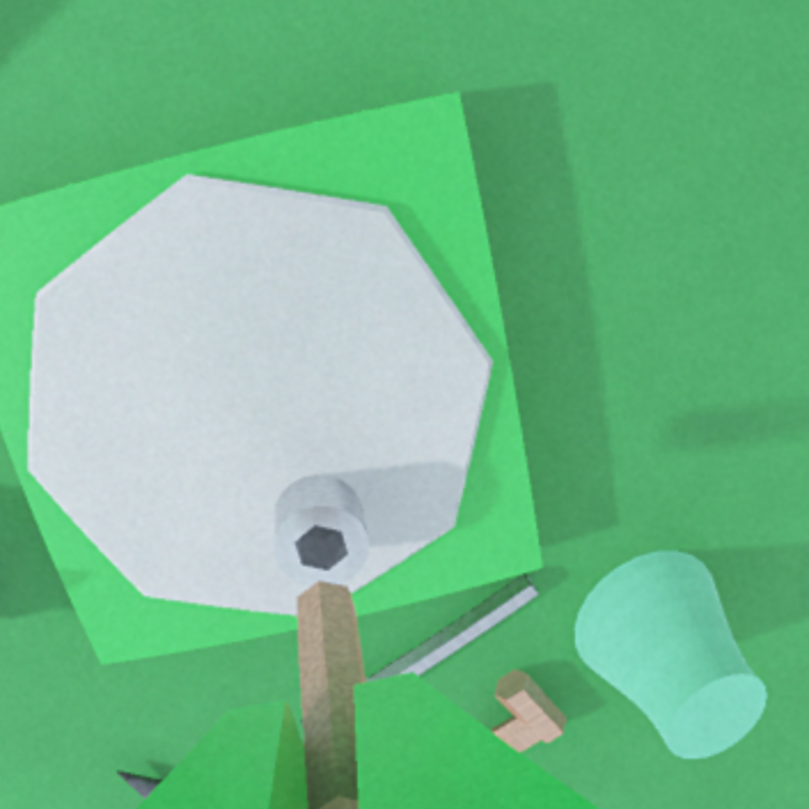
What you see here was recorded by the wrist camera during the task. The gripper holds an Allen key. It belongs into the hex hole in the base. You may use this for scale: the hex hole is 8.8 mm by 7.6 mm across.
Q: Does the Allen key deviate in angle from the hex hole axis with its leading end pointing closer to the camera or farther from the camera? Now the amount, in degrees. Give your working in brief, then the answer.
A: If it were straight, the Allen key would be seen about 35° from end-on
It's seen about 40° from end-on
Its rear end leans 40 - 35 = 5° farther from the camera, so its leading end points closer to the camera
Answer: 5 degrees closer
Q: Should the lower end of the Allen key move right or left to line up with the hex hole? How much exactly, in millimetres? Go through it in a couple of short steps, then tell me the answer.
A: Leading end at (325, 600), hex hole at (321, 548)
Gap along the axis ≈ 14.5 mm
Pushed straight in, it lands at (321, 548)
Its miss has a component of 0.5 px left
Scale that way ≈ 6.45 px/mm
Offset = 0.5 / 6.45 = 0.1 mm
Answer: 0.1 mm right
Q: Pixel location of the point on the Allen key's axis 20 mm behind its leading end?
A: (336, 704)
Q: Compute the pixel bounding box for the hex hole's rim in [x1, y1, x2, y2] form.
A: [295, 525, 347, 570]
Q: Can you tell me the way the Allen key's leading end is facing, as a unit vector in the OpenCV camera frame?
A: [-0.12, -0.33, 0.94]
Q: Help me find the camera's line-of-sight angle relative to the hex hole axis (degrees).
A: 31
